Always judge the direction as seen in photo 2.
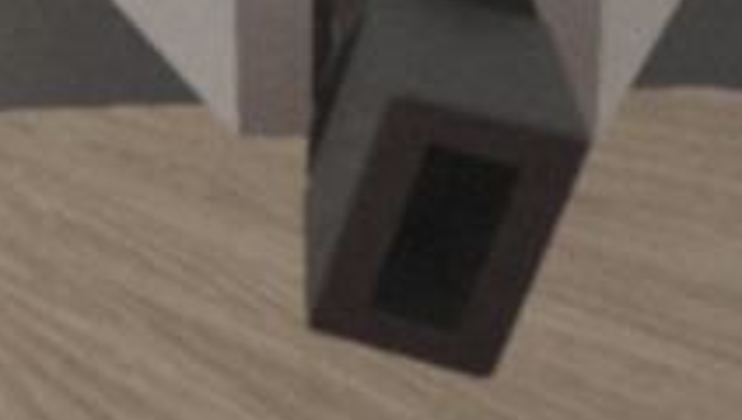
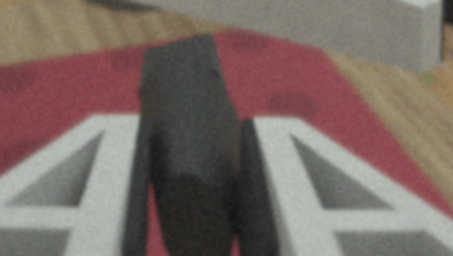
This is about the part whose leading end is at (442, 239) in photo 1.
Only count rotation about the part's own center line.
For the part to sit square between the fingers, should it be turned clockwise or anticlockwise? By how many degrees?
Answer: 16.3° clockwise

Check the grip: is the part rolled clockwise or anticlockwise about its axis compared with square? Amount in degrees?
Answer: 16.3° anticlockwise
